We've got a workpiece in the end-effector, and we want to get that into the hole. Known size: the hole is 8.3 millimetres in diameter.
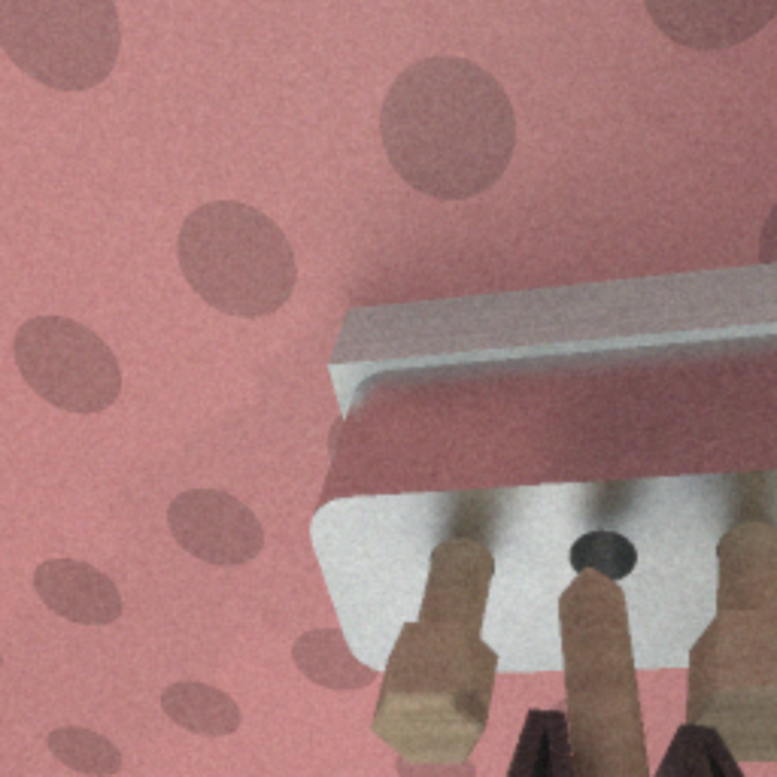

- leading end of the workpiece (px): [588, 574]
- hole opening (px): [602, 557]
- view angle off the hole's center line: 41°
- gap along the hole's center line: 5 mm
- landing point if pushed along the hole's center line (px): [591, 546]
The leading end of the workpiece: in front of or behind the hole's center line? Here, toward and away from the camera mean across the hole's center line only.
in front
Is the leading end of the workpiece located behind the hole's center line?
no
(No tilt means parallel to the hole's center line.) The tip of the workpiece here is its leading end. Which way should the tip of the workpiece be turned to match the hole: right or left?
Right
